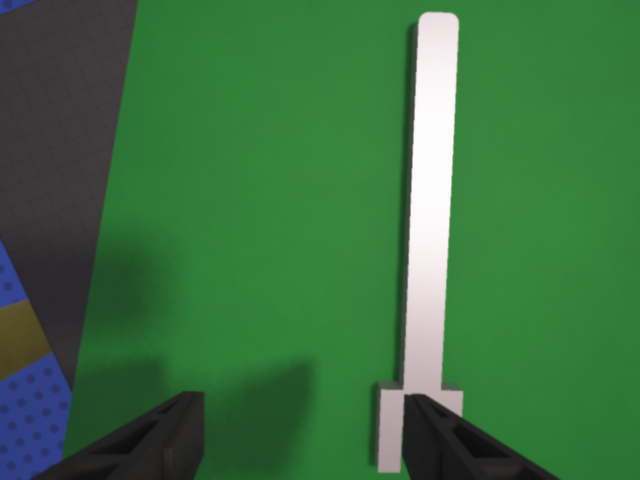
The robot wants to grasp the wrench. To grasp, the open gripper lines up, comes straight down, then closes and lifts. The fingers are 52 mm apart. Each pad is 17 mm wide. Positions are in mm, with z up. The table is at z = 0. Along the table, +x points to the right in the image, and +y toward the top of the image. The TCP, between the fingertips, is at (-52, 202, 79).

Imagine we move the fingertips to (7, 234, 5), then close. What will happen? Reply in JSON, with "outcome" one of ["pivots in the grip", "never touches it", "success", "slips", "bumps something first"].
{"outcome": "success"}
